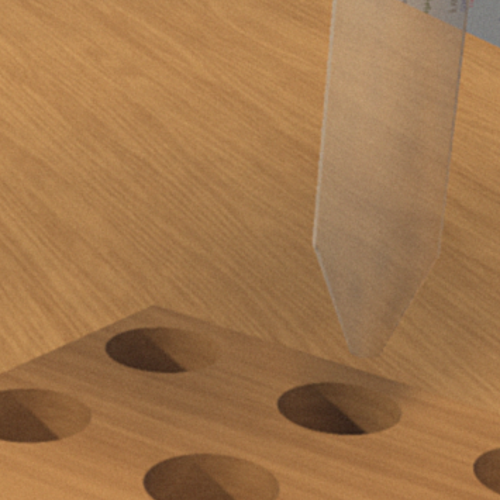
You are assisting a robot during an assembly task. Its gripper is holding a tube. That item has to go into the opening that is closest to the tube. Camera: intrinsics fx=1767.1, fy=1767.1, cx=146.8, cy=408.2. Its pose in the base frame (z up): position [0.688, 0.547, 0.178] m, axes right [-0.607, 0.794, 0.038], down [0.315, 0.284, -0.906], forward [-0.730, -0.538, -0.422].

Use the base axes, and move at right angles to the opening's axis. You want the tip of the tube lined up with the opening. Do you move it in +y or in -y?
-y

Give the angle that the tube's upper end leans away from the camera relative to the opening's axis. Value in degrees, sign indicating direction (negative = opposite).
0

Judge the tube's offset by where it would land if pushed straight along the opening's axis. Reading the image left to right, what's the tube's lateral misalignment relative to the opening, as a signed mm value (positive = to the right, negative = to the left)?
+3.8 mm

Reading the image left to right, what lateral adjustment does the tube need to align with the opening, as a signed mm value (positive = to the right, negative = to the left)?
-3.8 mm

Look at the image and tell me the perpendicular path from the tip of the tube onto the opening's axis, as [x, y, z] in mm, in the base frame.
[-4.7, -7.0, 0.0]

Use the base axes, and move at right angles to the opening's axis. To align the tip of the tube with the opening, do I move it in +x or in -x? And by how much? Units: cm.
0.47 cm -x

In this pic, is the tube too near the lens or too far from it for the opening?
Too near

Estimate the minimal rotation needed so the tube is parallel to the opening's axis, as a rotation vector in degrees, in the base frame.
[0, 0, 0]
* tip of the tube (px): (365, 352)
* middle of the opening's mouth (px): (339, 408)
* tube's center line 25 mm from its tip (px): (378, 219)
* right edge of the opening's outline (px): (401, 414)
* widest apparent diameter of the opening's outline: 125 px
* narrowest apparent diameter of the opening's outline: 51 px
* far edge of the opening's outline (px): (341, 383)
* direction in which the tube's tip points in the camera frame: [-0.04, 0.91, 0.42]
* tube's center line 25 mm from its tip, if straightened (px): (378, 219)
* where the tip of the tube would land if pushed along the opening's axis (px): (358, 427)
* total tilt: 0°
